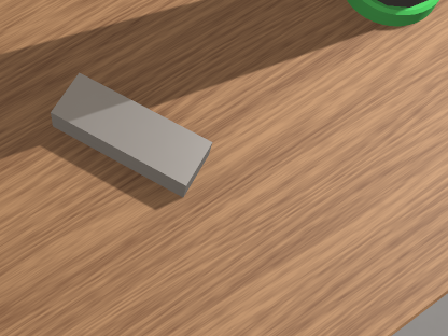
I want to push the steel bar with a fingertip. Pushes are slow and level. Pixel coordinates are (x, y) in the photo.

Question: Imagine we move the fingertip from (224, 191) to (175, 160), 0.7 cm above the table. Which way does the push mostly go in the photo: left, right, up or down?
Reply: left

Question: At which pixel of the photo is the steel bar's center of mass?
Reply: (130, 134)

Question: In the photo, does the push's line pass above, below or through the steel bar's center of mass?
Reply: Through it

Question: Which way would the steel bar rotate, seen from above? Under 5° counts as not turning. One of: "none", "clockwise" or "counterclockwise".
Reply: none
